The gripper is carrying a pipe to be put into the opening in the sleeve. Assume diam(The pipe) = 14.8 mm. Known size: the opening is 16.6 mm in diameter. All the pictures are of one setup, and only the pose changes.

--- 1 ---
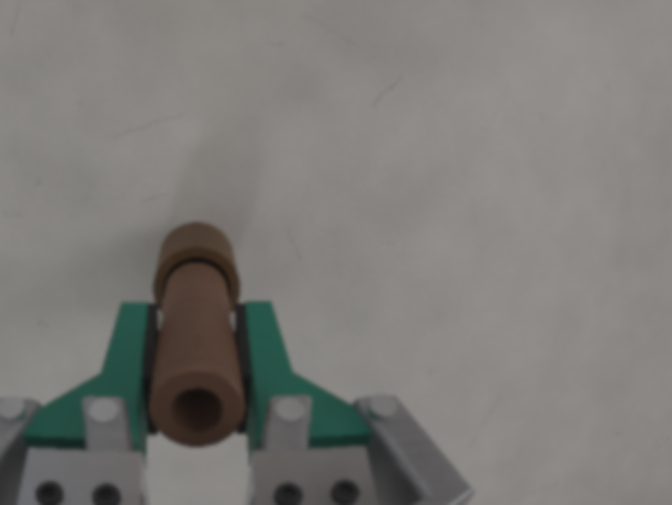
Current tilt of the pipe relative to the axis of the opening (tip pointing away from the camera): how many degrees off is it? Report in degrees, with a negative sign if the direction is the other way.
0
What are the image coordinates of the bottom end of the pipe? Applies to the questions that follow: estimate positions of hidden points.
(196, 292)
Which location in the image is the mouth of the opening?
(196, 289)
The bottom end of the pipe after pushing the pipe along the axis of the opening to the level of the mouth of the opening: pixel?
(196, 289)

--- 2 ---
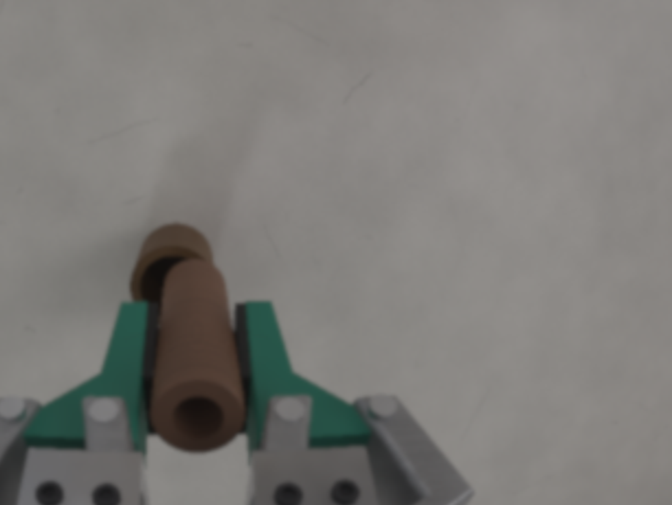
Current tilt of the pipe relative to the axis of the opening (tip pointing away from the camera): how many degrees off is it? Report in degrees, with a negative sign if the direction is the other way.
-4
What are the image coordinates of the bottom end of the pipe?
(195, 288)
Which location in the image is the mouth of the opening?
(172, 287)
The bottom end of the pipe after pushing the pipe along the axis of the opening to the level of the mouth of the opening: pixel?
(195, 282)

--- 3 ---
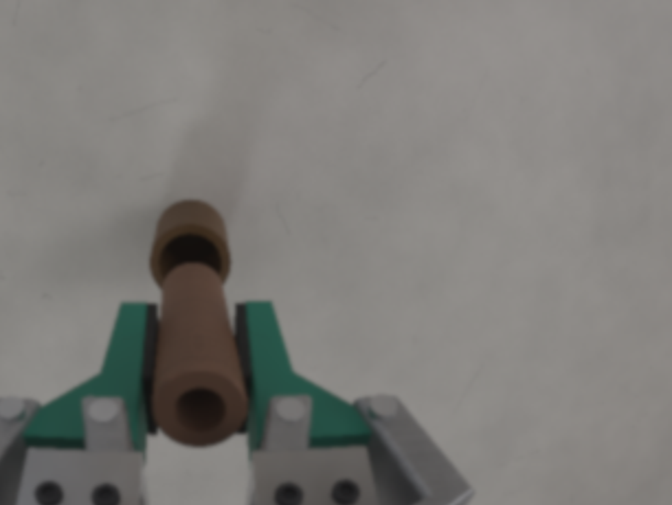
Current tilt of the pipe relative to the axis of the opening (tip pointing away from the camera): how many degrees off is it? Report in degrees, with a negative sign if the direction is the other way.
3
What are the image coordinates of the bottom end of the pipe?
(192, 292)
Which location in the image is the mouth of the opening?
(190, 263)
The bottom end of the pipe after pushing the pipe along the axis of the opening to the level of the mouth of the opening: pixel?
(193, 271)

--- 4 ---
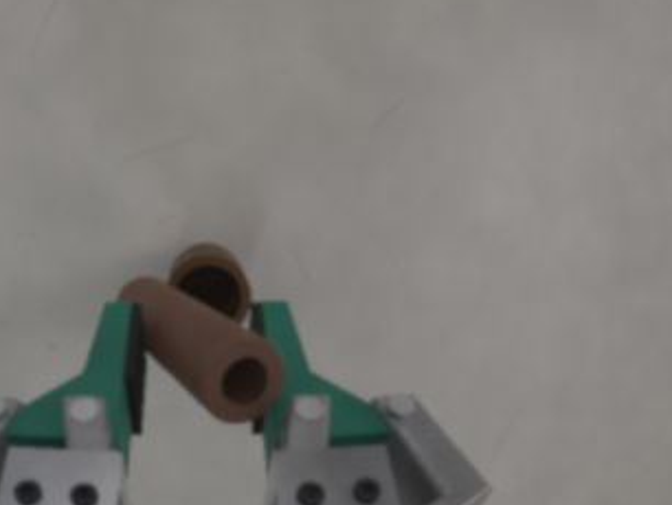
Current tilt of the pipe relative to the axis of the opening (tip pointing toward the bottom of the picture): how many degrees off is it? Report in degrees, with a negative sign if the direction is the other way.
-1
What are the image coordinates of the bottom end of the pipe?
(144, 306)
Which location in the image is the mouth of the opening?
(208, 298)
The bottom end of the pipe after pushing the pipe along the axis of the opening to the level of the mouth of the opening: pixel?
(146, 302)

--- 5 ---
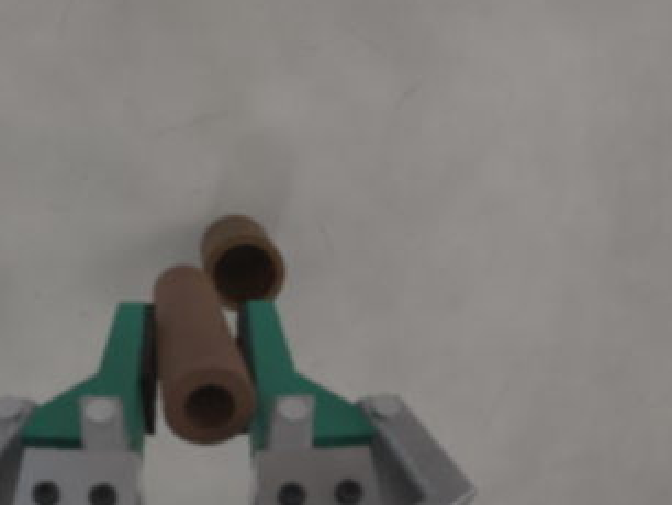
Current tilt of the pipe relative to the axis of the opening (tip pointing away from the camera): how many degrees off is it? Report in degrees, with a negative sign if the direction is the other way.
-1
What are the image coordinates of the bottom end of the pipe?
(183, 294)
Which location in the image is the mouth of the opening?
(244, 274)
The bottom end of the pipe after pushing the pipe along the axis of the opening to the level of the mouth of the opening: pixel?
(182, 278)

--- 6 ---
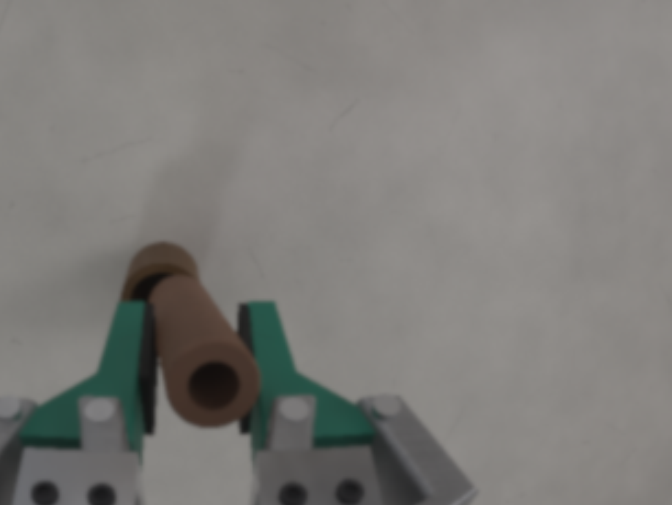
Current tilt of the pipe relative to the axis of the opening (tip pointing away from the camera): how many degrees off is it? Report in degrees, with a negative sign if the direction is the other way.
4
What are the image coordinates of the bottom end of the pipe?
(179, 305)
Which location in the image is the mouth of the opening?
(161, 303)
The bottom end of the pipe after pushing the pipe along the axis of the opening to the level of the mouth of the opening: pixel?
(179, 295)

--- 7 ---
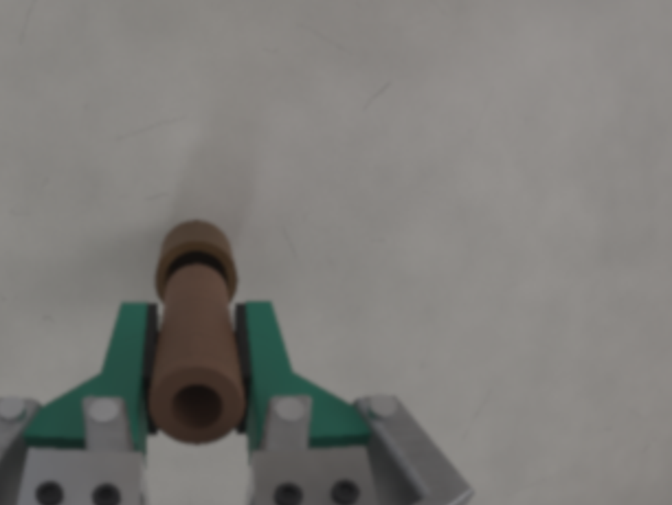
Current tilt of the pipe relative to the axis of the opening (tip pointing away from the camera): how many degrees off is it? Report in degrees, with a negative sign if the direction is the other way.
0
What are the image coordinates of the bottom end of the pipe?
(196, 294)
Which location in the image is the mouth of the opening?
(196, 281)
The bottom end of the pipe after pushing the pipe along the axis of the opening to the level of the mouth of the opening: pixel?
(196, 281)

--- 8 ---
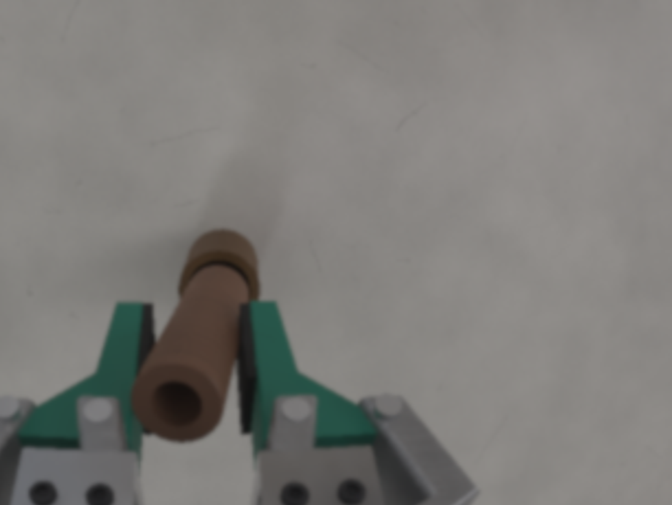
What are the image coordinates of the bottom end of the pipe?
(217, 295)
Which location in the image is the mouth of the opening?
(219, 290)
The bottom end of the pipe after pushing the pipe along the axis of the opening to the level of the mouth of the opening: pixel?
(219, 280)
